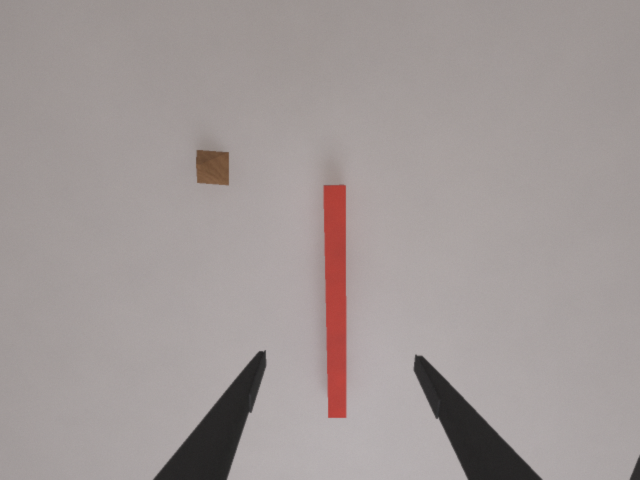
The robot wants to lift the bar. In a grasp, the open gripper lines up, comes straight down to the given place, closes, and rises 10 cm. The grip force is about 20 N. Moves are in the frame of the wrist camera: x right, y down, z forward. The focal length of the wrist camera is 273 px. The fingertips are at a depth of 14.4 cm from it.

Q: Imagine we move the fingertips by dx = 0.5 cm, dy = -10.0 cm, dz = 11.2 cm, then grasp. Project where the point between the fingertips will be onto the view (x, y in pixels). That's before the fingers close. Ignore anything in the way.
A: [336, 200]

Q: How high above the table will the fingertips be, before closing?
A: 1.1 cm

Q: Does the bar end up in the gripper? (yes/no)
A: yes

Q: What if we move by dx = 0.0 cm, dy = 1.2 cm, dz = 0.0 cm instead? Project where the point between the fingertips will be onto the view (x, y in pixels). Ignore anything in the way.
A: [339, 382]

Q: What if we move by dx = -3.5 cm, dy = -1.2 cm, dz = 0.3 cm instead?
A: [275, 335]
